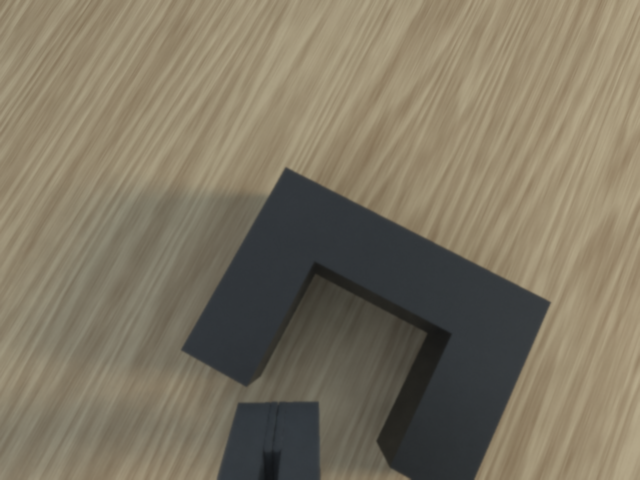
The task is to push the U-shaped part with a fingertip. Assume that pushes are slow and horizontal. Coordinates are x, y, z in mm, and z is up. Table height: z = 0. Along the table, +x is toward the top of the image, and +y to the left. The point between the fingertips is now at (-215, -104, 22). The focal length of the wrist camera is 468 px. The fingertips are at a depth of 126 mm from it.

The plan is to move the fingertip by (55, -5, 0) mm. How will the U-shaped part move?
It slides, and turns clockwise by about 45° (seen from above).

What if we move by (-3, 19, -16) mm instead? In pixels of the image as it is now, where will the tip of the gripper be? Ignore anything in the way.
(220, 427)

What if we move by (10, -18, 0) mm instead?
(344, 390)
